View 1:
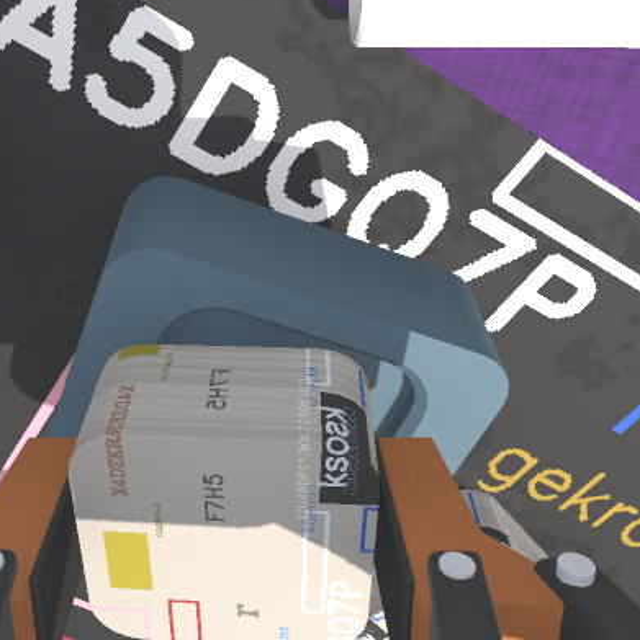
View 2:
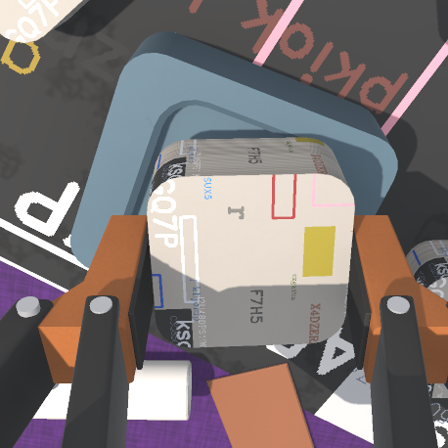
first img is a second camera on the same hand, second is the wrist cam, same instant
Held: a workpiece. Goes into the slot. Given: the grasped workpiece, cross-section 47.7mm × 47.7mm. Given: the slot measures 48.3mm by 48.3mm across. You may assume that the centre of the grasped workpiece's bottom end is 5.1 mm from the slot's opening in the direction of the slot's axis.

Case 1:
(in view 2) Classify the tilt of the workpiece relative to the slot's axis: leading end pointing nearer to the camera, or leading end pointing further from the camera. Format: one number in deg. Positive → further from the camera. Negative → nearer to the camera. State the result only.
-1
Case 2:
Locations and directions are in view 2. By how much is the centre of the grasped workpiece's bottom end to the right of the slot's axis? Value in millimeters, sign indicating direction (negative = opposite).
+5
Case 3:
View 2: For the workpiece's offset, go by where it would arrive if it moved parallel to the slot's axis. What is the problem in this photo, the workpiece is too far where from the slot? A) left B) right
B
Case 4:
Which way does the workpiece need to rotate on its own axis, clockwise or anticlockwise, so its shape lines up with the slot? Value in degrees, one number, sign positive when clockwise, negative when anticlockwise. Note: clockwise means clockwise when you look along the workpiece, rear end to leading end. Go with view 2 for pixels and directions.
+22
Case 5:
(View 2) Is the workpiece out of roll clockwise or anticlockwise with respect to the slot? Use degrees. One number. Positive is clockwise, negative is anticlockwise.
-22
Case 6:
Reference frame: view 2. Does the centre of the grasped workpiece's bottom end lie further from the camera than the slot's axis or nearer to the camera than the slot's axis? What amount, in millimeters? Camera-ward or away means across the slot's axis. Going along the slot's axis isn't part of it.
further, 2 mm
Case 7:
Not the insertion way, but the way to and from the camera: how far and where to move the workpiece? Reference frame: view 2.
2 mm closer to the camera
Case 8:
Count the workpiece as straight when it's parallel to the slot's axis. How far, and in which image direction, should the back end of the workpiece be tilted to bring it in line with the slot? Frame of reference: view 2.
3° to the left
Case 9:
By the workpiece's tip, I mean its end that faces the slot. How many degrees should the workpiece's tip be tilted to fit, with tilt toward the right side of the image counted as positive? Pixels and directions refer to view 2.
3°
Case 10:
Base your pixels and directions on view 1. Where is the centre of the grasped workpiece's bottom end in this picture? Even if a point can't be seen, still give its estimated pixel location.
(235, 450)
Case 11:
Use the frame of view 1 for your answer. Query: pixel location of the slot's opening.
(263, 438)
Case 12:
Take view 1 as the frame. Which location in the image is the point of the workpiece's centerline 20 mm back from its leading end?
(226, 534)
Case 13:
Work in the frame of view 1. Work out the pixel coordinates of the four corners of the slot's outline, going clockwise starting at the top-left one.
(184, 303), (434, 383), (327, 548), (109, 487)
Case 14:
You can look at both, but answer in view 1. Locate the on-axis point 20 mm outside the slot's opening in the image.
(263, 519)
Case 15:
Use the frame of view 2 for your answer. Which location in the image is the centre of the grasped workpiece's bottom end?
(246, 221)
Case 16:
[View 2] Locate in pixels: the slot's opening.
(227, 207)
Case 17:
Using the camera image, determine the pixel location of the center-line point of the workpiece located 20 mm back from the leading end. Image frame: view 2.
(250, 259)
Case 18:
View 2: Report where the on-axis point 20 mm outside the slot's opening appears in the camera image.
(225, 241)
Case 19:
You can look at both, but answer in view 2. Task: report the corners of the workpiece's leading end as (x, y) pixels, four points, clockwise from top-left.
(152, 140), (339, 136), (328, 291), (163, 296)
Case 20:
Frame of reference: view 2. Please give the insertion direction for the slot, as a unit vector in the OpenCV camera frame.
[-0.01, -0.44, 0.90]
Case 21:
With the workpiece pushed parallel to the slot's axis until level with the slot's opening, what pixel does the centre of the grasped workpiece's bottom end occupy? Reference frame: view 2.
(246, 213)
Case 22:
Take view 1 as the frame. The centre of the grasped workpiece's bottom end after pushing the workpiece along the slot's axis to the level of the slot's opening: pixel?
(235, 431)
